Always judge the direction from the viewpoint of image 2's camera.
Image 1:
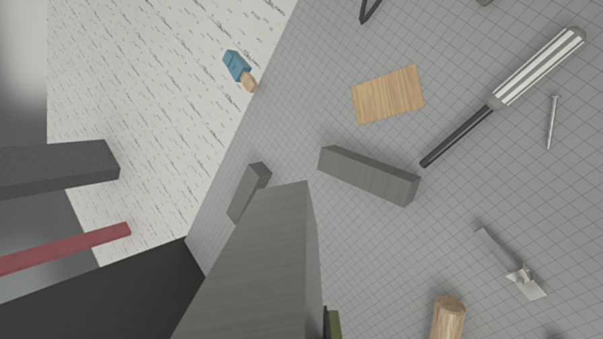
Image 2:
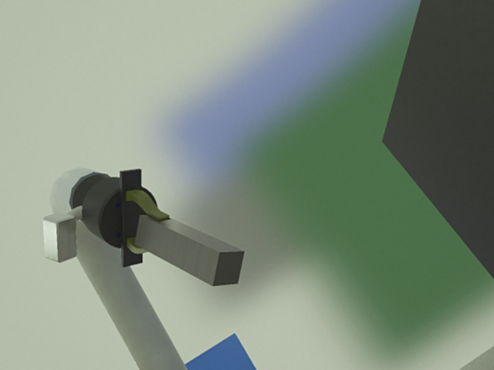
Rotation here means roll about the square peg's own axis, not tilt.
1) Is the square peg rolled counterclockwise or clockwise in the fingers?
clockwise
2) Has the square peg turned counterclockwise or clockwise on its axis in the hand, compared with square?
clockwise
